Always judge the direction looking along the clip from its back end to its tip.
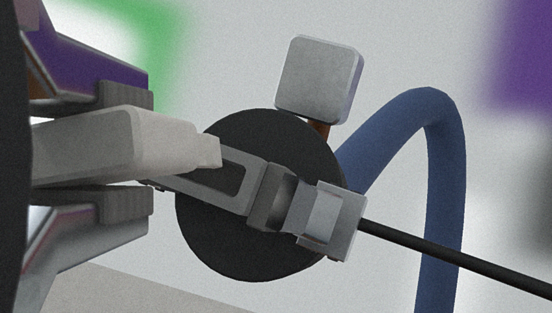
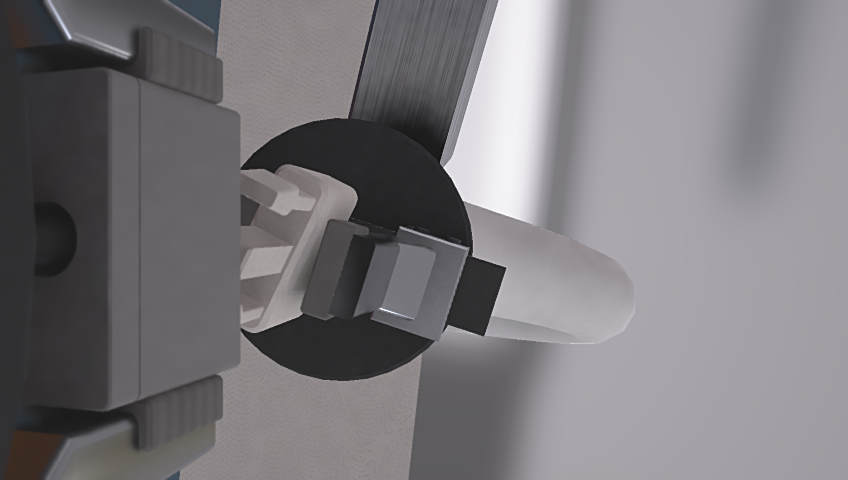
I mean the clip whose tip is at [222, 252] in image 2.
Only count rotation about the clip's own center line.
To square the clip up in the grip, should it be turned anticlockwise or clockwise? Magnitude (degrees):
Clockwise, 8.8°
